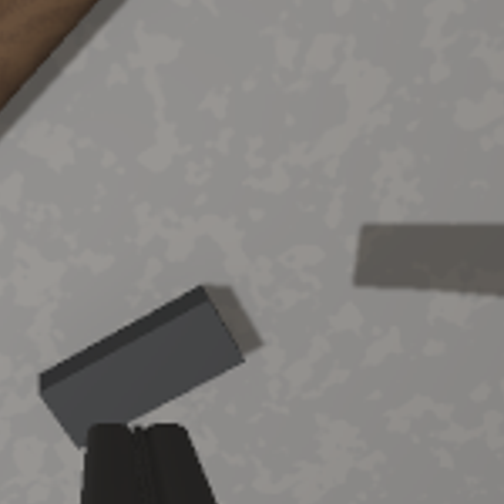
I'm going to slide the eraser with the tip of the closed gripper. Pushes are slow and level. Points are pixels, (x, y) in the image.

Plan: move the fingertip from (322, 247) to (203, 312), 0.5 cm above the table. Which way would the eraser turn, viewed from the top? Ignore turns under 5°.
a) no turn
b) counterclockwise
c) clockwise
a
